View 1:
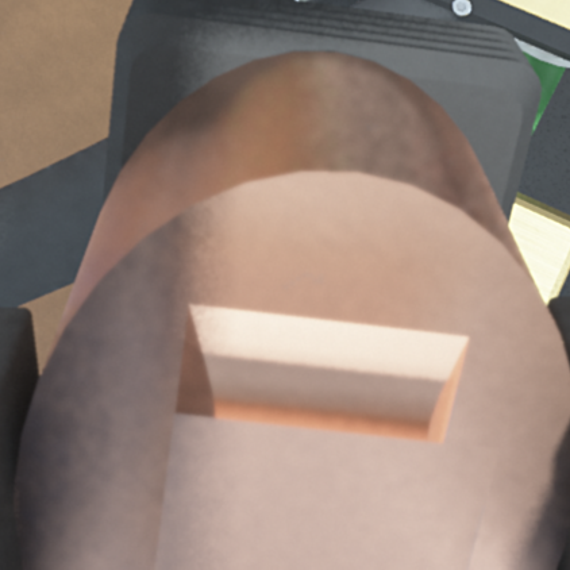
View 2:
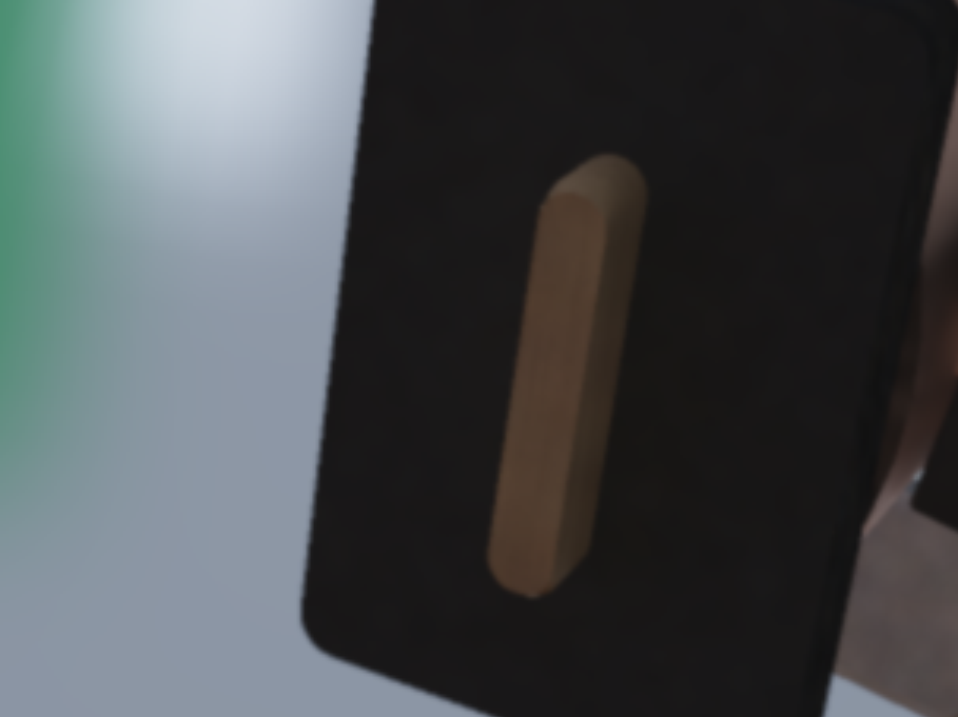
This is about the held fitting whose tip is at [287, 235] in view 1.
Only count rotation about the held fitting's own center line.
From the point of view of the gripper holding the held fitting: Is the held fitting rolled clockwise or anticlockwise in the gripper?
Clockwise
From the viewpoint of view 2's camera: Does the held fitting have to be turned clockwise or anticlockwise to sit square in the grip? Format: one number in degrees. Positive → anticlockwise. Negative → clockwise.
-9.1
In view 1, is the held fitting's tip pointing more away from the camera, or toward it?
Away
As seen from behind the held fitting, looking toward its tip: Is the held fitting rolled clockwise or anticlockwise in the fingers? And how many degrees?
9.1 deg clockwise
